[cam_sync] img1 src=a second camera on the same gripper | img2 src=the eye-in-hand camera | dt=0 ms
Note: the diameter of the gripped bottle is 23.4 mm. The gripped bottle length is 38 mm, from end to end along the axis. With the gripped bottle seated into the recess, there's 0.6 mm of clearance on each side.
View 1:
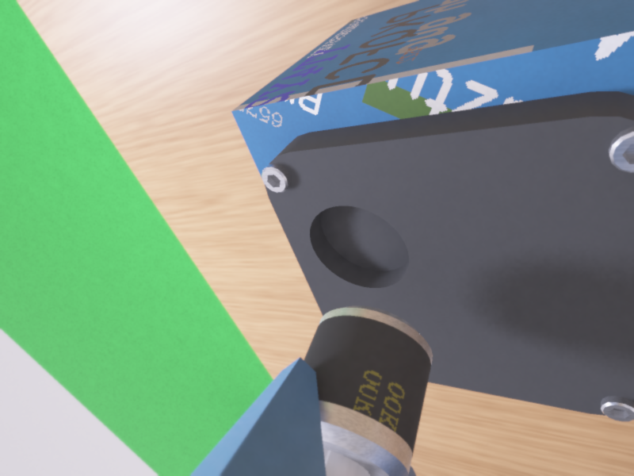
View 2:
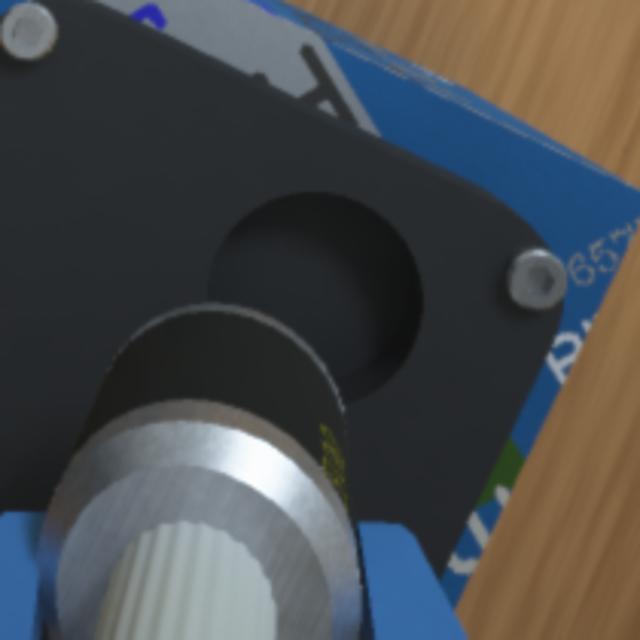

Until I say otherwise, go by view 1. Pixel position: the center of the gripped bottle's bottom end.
[376, 335]

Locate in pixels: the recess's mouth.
[357, 249]

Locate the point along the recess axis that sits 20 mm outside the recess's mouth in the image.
[320, 312]

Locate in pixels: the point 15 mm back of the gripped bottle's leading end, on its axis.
[354, 403]

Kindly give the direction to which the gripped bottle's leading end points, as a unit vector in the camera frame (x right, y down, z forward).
[0.35, -0.70, 0.62]

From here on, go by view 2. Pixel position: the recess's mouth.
[314, 300]

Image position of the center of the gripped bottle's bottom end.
[221, 417]

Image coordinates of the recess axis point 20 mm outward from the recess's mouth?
[344, 385]

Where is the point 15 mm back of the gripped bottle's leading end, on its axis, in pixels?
[206, 513]

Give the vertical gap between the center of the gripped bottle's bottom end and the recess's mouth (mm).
17.3

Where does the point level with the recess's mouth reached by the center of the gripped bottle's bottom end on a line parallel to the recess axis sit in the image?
[215, 339]

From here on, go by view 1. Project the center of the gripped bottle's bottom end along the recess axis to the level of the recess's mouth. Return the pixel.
[401, 277]

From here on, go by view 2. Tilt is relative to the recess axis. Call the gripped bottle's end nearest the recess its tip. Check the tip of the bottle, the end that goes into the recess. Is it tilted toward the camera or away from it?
Away from it

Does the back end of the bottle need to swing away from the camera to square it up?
Yes

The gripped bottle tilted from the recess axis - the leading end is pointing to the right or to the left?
Right

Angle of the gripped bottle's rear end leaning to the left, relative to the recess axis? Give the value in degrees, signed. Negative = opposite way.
7

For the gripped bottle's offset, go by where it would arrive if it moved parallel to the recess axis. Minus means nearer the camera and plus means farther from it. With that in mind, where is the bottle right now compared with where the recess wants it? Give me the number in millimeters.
+2.2 mm

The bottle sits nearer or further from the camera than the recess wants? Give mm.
Further, 2.2 mm.

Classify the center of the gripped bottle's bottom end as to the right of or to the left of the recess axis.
Left

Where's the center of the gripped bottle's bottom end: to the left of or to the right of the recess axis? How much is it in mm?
11.9 mm left

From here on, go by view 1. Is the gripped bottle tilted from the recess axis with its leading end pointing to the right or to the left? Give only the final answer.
Left

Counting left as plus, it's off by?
-12.0 mm

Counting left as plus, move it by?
12.0 mm
